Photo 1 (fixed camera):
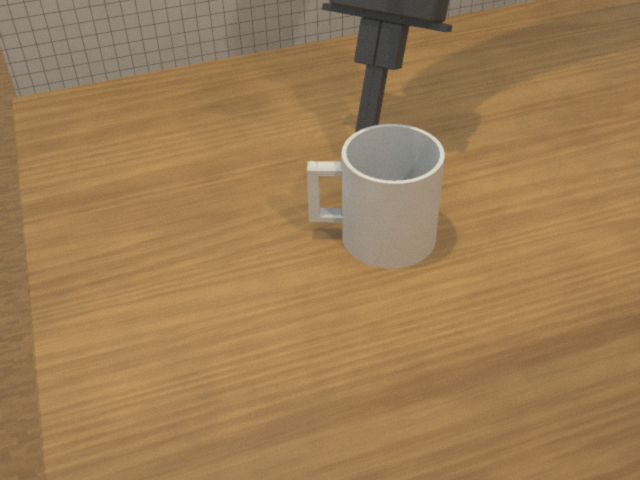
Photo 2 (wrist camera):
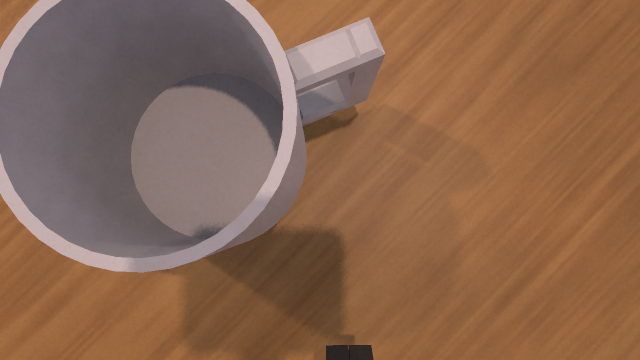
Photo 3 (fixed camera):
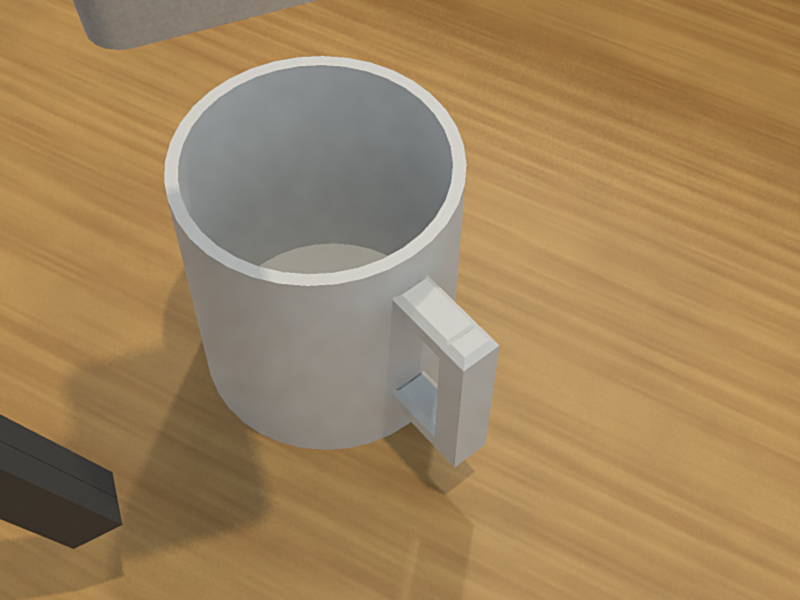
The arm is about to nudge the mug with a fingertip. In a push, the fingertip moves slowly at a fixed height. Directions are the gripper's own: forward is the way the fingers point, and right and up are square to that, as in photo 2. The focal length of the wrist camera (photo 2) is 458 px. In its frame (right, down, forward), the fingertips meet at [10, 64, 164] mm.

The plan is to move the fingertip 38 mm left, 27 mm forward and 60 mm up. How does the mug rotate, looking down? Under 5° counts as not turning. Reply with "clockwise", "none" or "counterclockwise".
none

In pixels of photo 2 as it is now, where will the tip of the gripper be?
[241, 177]
